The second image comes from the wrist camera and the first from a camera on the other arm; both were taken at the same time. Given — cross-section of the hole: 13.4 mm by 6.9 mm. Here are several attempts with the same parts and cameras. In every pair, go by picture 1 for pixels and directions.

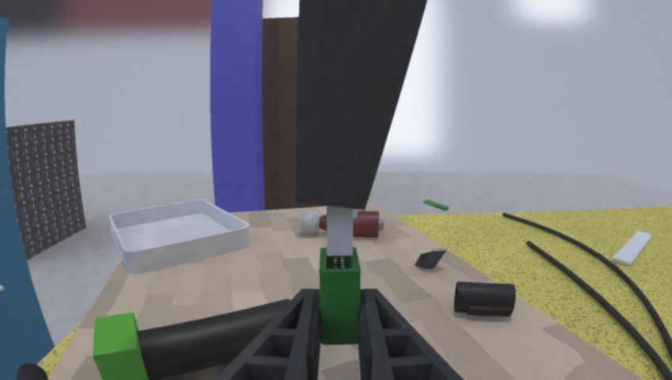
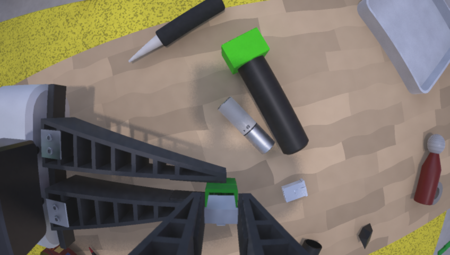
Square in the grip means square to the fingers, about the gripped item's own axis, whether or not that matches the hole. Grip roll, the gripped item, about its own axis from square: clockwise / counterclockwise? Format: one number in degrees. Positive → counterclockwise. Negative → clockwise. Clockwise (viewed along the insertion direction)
0.0

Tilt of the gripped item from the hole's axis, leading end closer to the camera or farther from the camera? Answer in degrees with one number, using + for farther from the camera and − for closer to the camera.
0.0

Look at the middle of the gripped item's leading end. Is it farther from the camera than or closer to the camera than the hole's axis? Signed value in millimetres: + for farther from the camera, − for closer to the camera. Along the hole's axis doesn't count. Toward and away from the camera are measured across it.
0

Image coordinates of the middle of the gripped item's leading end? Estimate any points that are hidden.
[339, 247]

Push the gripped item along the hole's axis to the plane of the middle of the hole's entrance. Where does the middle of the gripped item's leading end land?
[339, 258]

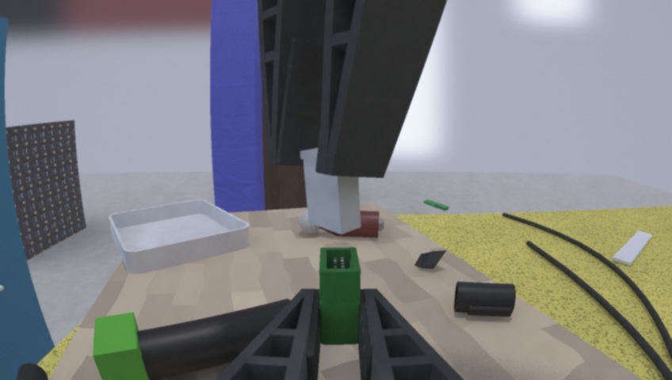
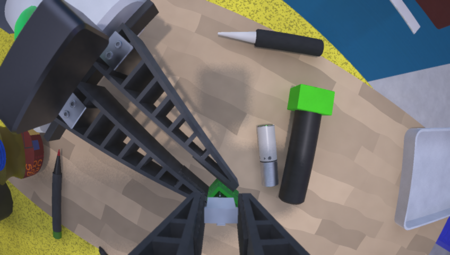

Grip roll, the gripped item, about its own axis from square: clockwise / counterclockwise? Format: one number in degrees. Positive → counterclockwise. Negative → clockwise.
0.1

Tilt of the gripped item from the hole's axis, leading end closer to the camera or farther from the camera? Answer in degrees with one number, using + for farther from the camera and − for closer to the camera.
2.1

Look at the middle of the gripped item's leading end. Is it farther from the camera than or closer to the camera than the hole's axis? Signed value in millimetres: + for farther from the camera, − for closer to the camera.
-4

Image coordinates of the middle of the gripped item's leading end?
[334, 225]

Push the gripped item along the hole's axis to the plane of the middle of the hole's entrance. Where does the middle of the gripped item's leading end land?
[334, 264]

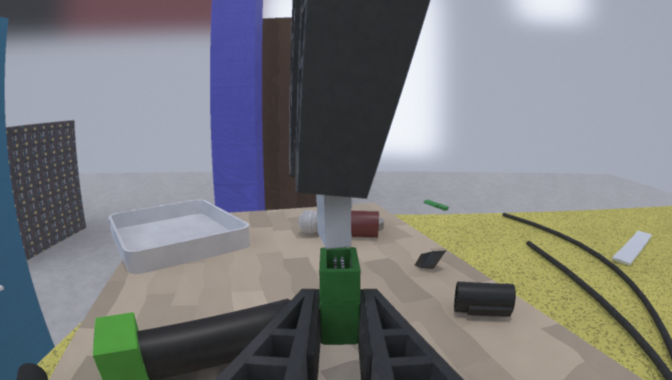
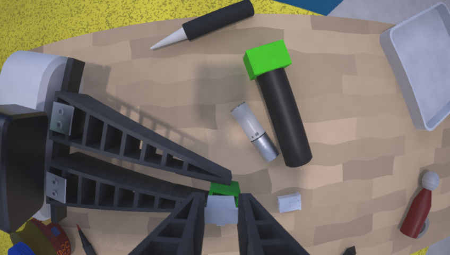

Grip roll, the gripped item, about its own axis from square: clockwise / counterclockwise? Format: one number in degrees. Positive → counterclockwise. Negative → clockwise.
0.0

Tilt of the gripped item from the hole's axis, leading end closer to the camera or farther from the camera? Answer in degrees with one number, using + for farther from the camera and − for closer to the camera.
-0.6

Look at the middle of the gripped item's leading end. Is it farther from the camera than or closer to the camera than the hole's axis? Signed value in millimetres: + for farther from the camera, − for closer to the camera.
-2

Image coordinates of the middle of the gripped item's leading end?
[333, 239]

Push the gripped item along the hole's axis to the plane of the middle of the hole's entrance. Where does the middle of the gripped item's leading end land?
[333, 261]
